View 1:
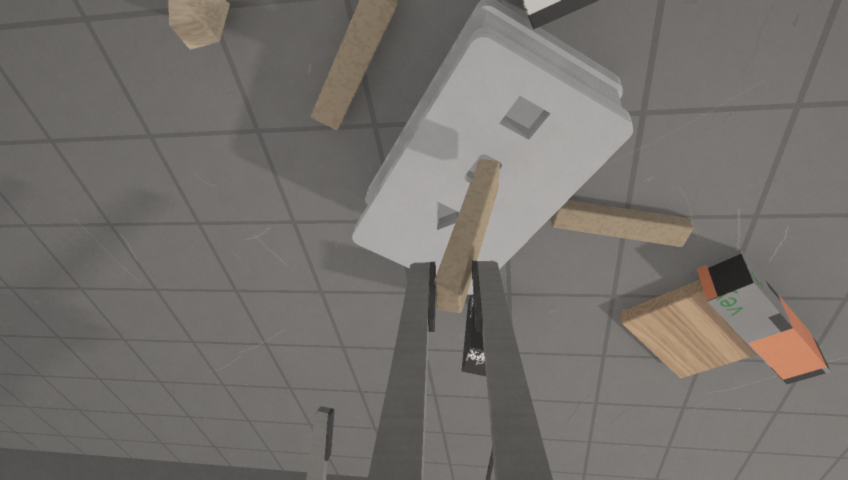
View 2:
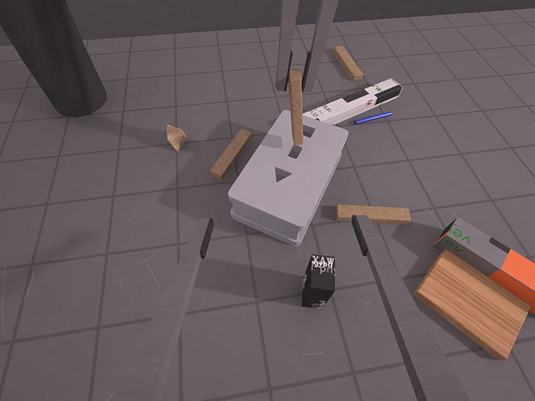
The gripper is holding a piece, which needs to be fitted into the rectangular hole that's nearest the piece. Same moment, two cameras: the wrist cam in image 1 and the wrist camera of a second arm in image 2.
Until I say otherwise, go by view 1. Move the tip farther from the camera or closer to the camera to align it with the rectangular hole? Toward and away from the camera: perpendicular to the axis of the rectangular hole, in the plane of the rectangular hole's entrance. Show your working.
View 1: tip at (489, 173), rectangular hole at (482, 171)
View 2: tip at (297, 140), rectangular hole at (294, 151)
Let g be the gap along the axis, d the offset away from view 1's camera, and s the offset to the right in view 1
s ≈ 2.4 mm
In view 1 it looks 0.5 mm out along the axis: 0.59 g + 0.81 d - 0.01 s = 0.5
In view 2 it looks 9.7 mm out along the axis: 0.68 g - 0.72 d + 0.15 s = 9.7
Solving: g = 8.1 mm, d = -5.3 mm
Answer: farther

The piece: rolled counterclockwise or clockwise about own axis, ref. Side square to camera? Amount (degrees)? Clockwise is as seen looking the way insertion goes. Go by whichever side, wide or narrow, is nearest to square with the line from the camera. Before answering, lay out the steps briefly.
Across its tip, its midline runs from (480, 172) to (497, 174)
Square to the camera, that would run from (480, 171) to (497, 176)
So it's rolled about 14° counterclockwise
Answer: counterclockwise, 14°

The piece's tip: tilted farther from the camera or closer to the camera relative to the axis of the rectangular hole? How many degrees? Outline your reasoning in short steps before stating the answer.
If it were straight, the piece would be seen about 36° from end-on
It's seen about 36° from end-on
Its rear end leans 36 - 36 = 0°
Answer: 0°

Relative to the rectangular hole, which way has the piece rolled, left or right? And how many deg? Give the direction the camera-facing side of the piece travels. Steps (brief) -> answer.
Across its tip, its midline runs from (480, 172) to (497, 174)
Matched to the rectangular hole, that would run from (481, 169) to (496, 178)
So it's rolled about 32° left
Answer: left, 32°

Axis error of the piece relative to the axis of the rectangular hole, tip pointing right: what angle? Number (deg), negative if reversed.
8
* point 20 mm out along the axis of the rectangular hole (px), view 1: (479, 204)
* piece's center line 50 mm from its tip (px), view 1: (458, 266)
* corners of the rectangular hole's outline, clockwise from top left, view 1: (482, 152), (504, 164), (483, 190), (462, 179)
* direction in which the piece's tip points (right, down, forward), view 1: [0.27, -0.65, 0.71]
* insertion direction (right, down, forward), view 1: [0.13, -0.68, 0.72]
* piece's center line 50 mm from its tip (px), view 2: (295, 90)
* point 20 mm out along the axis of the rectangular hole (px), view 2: (297, 134)
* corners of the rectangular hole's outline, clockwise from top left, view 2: (292, 143), (303, 147), (296, 159), (285, 155)
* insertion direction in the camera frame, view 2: [-0.02, 0.53, 0.85]
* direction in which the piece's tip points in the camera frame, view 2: [0.13, 0.54, 0.83]
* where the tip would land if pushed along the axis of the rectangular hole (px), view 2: (296, 146)
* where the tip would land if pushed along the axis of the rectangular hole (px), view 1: (489, 161)

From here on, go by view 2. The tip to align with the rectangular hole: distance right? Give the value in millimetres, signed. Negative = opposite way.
-1.2

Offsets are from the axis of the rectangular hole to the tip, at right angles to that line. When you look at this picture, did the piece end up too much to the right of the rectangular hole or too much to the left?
right
